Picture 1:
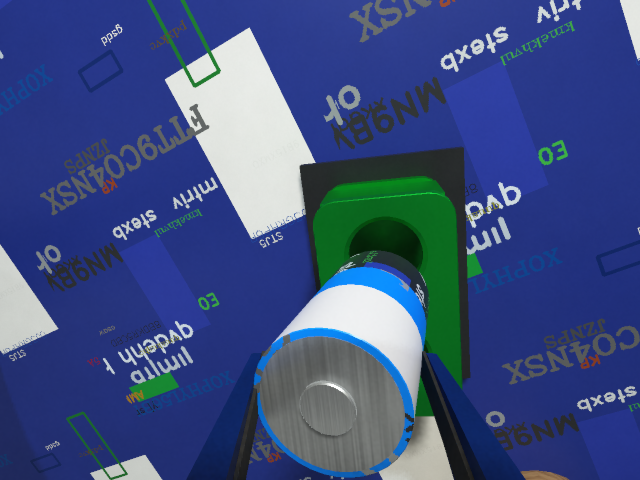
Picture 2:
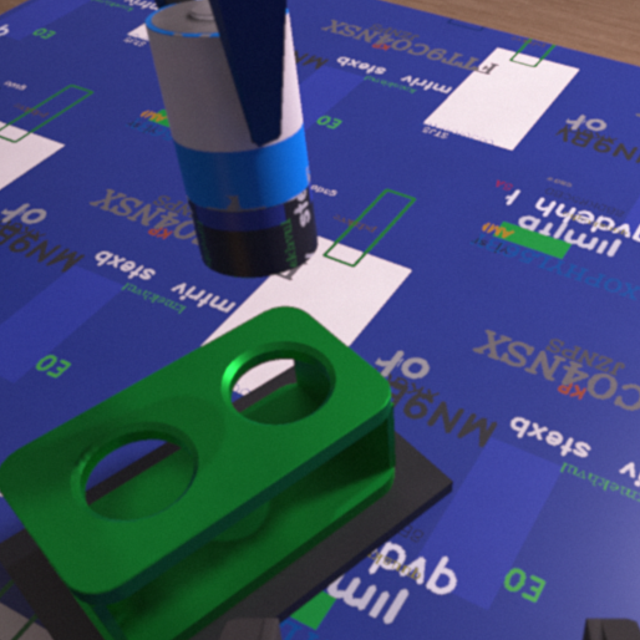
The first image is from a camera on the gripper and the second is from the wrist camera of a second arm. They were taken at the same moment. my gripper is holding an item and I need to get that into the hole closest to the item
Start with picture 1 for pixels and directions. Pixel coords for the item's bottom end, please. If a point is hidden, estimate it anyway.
[378, 298]
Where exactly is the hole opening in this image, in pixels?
[385, 256]
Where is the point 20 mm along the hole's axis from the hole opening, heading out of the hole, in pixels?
[385, 273]
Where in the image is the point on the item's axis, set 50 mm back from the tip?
[342, 377]
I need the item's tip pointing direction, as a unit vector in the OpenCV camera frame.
[0.29, -0.22, 0.93]
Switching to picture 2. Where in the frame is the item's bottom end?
[260, 248]
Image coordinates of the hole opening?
[279, 381]
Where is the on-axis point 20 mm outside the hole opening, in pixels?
[270, 338]
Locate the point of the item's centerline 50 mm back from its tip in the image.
[226, 63]
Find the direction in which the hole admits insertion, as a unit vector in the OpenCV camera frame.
[-0.01, 0.62, 0.78]
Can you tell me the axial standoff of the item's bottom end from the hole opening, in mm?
51.3 mm
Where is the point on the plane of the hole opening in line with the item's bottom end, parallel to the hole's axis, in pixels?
[283, 372]
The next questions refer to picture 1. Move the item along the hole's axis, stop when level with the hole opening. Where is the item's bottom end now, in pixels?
[379, 249]
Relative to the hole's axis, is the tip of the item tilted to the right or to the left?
Right
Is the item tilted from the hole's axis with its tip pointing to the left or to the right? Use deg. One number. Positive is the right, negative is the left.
9
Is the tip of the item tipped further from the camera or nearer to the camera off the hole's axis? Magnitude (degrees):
Further, 4°
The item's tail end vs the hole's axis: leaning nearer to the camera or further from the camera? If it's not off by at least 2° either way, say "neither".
Nearer
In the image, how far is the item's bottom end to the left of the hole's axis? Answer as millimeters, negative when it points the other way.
2.7
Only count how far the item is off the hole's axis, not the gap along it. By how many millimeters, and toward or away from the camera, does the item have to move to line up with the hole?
3.5 mm away from the camera.
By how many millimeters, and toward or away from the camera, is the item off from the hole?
3.5 mm toward the camera.
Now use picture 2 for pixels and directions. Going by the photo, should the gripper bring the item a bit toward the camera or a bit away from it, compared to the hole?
A bit toward the camera, 3.9 mm.
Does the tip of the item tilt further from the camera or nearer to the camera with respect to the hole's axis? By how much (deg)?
Nearer, 10°
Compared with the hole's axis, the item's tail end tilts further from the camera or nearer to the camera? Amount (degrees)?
Further, 10°
